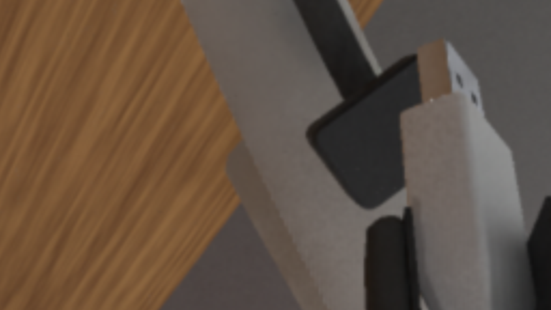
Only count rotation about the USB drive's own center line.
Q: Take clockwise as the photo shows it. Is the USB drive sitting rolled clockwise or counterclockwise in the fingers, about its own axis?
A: Counterclockwise
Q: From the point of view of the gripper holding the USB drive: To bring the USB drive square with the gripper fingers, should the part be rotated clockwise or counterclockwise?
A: Clockwise
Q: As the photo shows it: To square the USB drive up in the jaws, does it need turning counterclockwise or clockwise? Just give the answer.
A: Clockwise
